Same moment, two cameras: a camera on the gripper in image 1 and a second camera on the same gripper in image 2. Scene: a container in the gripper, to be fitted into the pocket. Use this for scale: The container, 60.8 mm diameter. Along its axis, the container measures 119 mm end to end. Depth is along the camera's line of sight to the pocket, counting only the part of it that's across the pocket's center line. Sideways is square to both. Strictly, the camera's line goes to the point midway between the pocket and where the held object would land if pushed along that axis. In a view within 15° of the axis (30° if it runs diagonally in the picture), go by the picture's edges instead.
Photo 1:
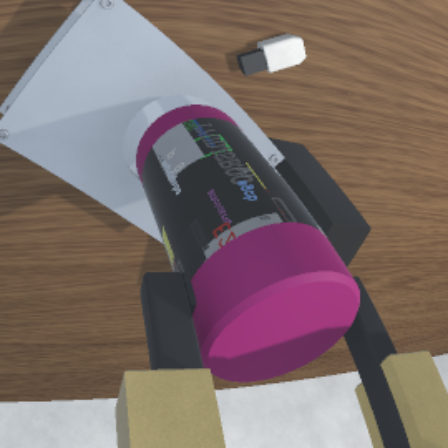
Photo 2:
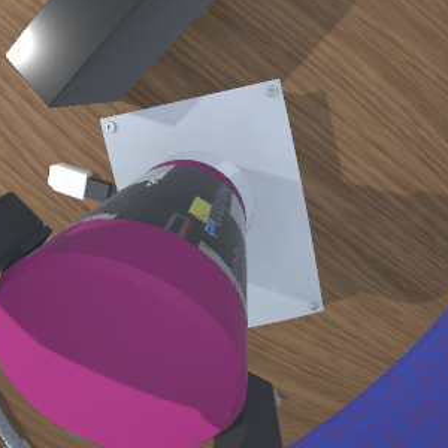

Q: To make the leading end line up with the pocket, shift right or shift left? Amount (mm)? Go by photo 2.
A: 3.8 mm right
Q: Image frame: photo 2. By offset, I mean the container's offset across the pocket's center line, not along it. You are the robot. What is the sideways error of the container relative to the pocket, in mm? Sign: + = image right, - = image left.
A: -3.8 mm
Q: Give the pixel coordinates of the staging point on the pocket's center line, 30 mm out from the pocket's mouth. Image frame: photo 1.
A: (190, 172)
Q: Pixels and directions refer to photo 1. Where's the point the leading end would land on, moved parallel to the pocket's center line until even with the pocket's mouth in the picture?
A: (182, 141)
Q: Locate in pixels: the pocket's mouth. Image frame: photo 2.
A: (196, 206)
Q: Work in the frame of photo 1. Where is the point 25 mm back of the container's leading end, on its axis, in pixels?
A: (205, 179)
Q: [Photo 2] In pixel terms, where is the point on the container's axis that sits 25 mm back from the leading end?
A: (177, 234)
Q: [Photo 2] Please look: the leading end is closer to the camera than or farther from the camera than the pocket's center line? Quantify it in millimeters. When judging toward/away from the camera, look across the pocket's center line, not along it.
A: 1.7 mm farther
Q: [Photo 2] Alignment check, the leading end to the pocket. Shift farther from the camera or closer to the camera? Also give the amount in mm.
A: 1.7 mm closer
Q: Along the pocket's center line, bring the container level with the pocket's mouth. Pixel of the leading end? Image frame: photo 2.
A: (189, 207)
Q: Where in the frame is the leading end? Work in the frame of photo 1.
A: (190, 154)
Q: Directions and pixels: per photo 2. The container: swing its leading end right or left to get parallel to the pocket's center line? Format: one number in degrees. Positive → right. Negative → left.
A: -2
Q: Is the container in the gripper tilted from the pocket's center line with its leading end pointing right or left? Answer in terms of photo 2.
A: Right
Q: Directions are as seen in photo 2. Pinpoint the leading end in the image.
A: (185, 217)
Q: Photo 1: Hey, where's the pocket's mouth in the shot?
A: (177, 145)
